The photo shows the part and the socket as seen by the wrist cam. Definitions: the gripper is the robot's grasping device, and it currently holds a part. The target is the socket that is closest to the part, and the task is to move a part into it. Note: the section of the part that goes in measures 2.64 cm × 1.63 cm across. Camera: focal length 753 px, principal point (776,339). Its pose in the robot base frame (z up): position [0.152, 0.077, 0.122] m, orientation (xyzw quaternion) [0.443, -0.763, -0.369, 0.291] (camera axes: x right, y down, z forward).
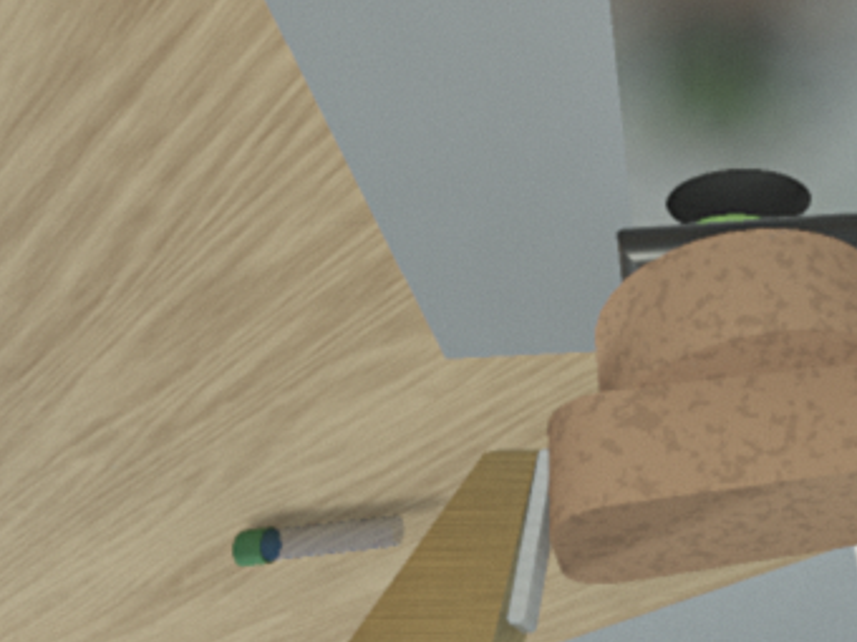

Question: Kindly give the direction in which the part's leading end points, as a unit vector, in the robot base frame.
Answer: [0.01, 0.08, -1.00]
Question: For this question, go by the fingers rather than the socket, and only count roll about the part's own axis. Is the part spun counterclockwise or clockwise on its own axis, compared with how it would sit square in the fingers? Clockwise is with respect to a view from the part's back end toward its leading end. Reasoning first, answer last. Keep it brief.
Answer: Across its leading end, its midline runs from (671,244) to (779,236)
Square in the fingers, that would run from (671,248) to (780,233)
So it's rolled about 6° clockwise
=> Clockwise
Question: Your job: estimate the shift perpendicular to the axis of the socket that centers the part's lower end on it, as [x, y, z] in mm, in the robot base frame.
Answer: [-7.0, -0.2, 0.0]
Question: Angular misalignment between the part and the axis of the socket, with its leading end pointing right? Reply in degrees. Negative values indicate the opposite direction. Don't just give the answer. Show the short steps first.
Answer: Leading end at (726,240)
50 mm back along its center line: (786,516)
If it were straight, that would be at (757,525)
The difference has a component of 30.1 px right
At about 7.67 px/mm, that's 30.1 / 7.67 = 3.9 mm
Its back end leans asin(3.9 / 50) = 4° that way, so its leading end points left
=> -4
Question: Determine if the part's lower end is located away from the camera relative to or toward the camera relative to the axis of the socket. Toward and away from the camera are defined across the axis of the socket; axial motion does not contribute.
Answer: Toward
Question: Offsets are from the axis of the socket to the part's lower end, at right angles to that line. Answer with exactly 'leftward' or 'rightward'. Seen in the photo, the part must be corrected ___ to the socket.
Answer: rightward
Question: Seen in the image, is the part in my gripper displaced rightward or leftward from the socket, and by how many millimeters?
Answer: Leftward, 3.0 mm
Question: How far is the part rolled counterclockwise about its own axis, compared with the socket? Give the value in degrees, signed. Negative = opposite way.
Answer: -1
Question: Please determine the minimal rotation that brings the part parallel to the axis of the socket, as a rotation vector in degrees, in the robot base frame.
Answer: [-5, 0, 0]
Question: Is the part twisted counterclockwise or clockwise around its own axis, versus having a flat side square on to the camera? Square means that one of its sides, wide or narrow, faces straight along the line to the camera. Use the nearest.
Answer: Clockwise
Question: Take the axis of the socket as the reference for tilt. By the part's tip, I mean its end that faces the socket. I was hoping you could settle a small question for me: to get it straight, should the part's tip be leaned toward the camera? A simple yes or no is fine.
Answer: Yes
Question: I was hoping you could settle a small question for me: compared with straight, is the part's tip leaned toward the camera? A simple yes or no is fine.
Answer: No
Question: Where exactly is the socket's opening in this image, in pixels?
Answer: (739,203)
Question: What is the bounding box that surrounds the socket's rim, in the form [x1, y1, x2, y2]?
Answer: [666, 168, 811, 234]
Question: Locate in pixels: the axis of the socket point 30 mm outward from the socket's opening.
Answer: (755,334)
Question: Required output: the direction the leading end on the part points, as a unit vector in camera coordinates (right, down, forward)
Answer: [-0.19, -0.79, 0.58]
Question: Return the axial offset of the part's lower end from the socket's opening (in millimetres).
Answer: 14.6 mm
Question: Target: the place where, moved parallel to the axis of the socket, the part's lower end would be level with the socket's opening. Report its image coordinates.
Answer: (720,180)
